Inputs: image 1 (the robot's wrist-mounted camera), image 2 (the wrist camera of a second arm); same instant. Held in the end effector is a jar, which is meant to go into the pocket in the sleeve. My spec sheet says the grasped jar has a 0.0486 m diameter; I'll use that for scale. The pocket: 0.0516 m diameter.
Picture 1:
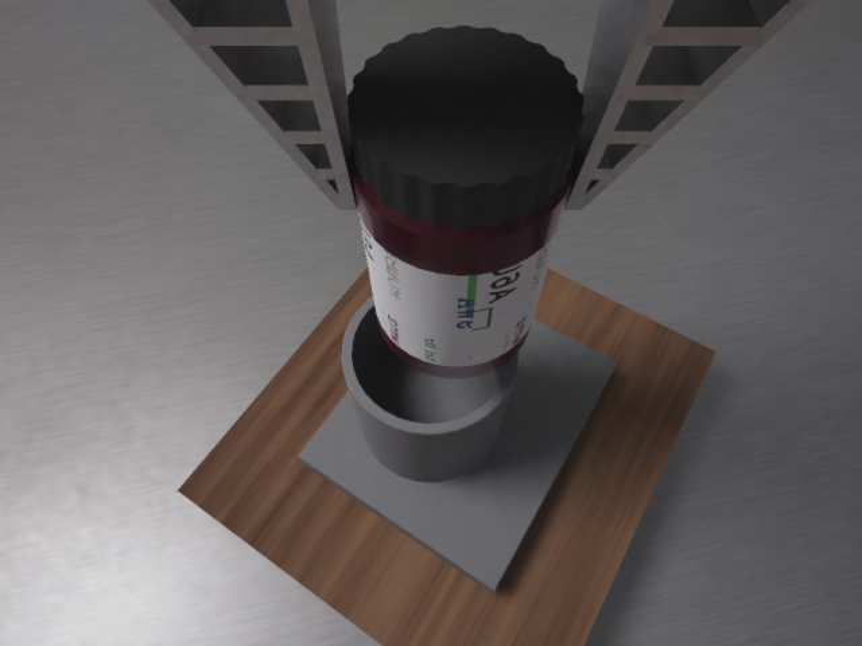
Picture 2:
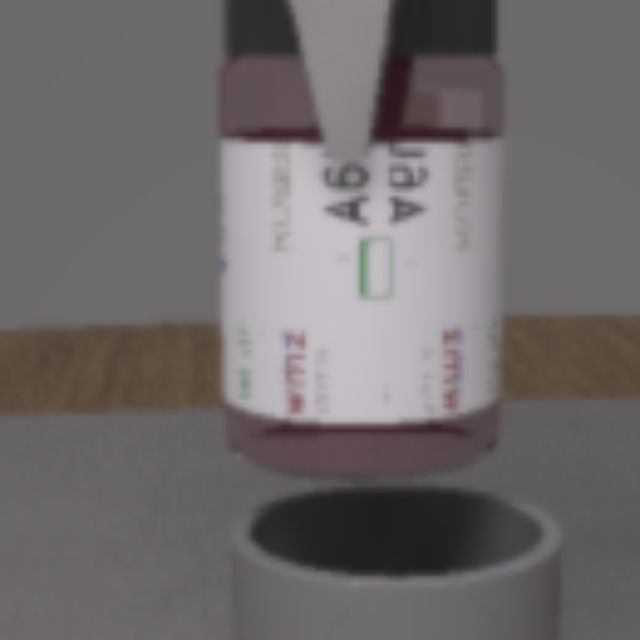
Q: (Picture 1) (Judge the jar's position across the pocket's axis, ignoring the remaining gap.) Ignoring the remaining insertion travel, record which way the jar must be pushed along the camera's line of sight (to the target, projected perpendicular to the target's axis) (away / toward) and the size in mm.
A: Toward, 7.1 mm
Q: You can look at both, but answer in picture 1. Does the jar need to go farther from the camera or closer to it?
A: Closer to the camera, by 7.1 mm.
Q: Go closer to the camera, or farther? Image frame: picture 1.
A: Closer.
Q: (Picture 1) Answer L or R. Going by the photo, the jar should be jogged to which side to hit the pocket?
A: L
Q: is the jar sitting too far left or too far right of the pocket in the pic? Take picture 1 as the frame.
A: too far right
